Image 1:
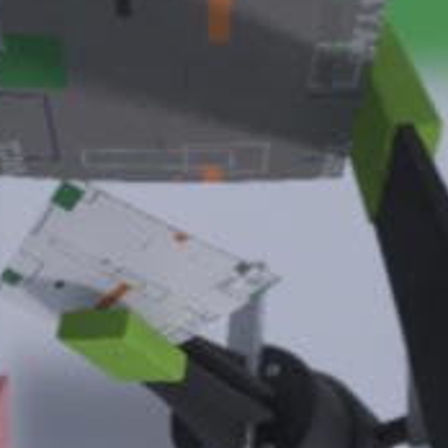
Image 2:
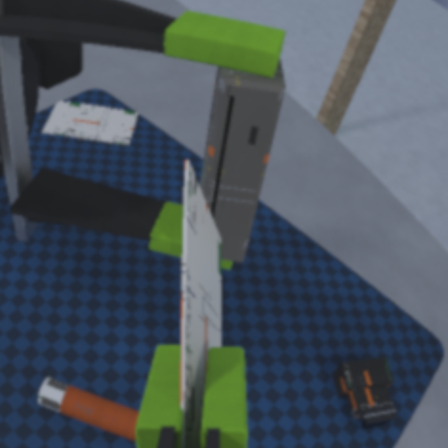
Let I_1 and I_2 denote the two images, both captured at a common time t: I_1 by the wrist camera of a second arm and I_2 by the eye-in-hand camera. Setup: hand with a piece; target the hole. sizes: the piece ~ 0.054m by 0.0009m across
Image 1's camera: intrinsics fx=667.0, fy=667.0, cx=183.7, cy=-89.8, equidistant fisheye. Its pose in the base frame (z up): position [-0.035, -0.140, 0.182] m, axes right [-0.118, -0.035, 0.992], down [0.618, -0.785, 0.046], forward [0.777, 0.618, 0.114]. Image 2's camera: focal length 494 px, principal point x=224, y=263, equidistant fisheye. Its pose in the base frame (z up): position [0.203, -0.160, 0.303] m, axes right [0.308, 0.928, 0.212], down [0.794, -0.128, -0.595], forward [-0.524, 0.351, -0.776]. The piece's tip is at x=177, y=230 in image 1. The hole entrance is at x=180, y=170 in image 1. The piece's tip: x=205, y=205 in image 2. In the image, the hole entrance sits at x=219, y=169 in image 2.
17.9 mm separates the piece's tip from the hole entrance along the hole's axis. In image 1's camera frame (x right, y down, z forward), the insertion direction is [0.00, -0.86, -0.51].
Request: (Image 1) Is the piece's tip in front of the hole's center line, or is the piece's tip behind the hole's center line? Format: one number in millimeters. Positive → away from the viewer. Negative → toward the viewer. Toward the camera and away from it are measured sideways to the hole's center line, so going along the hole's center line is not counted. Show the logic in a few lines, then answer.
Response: Image 1: tip at x=177, y=230, hole at x=180, y=170
Image 2: tip at x=205, y=205, hole at x=219, y=169
Let g be the gap along the axis, d the offset away from image 1's camera, and s the offset to the right in image 1
s ≈ -0.7 mm
In image 1 it looks 13.5 mm out along the axis: 0.6 g - 0.8 d = 13.5
In image 2 it looks -3.6 mm across the axis (right is positive): 0.99 d + 0.11 s = -3.6
Solving: g = 17.8 mm, d = -3.6 mm
Final answer: -3.6
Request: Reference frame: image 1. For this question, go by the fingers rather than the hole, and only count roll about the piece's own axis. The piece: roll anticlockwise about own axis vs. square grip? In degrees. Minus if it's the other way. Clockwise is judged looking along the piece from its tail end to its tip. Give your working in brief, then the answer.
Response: Across its tip, its midline runs from x=72, y=176 to x=276, y=276
Square in the fingers, that would run from x=67, y=189 to x=278, y=262
So it's rolled about 8° anticlockwise
Final answer: 8
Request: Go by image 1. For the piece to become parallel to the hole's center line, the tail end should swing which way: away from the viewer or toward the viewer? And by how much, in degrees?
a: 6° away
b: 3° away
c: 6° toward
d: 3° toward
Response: c
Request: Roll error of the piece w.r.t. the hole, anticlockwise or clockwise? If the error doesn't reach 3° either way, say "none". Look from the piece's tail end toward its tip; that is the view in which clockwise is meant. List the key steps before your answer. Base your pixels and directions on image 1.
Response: Across its tip, its midline runs from x=72, y=176 to x=276, y=276
Matched to the hole, that would run from x=64, y=202 to x=278, y=249
So it's rolled about 16° anticlockwise
Final answer: anticlockwise
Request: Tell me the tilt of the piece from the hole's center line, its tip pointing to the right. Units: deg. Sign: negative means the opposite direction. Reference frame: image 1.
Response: 24
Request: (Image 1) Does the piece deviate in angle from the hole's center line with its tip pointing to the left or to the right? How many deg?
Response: right, 24°
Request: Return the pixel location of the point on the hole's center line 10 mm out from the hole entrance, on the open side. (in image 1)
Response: x=180, y=197
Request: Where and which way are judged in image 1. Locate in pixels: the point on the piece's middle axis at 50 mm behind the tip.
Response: x=102, y=298
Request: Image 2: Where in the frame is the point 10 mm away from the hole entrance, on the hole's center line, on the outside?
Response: x=218, y=188
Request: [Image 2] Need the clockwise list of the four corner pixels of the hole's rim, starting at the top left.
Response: x=229, y=98, x=234, y=98, x=211, y=229, x=207, y=228
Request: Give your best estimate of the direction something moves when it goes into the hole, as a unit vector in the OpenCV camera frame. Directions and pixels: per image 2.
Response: [0.02, -0.72, 0.69]
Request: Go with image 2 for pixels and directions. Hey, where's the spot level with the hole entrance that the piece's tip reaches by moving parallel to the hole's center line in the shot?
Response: x=208, y=170
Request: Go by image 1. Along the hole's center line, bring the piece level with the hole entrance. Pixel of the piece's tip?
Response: x=176, y=184
